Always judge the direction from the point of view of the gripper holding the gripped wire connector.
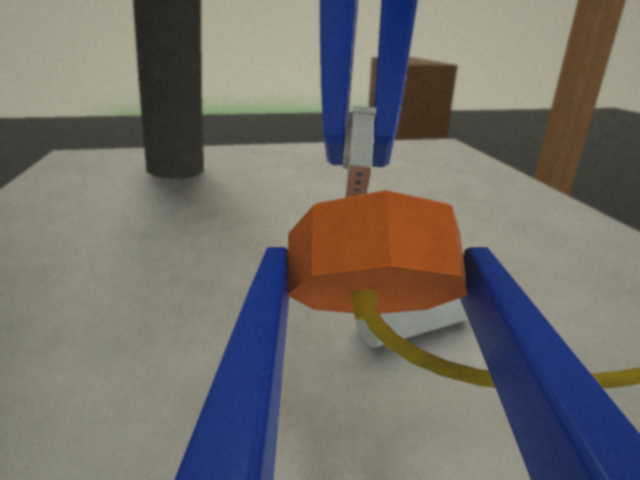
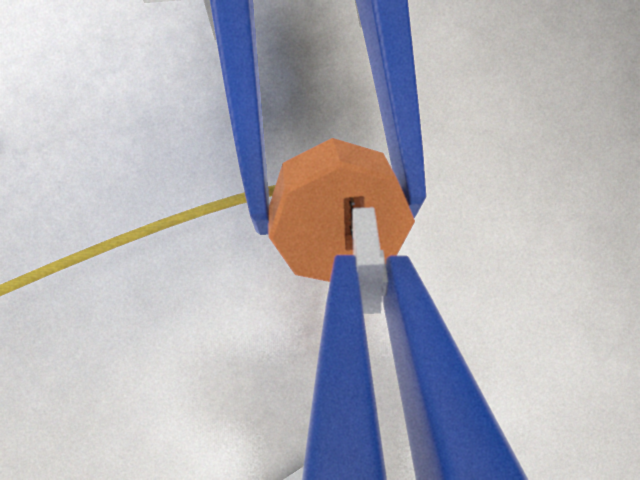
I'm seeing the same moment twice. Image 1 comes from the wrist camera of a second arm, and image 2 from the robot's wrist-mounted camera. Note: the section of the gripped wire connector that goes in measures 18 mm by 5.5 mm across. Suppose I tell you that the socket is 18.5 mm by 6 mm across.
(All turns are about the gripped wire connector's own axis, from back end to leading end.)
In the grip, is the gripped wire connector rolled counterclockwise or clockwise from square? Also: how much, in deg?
5° counterclockwise
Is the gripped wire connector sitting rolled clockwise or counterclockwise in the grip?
Counterclockwise
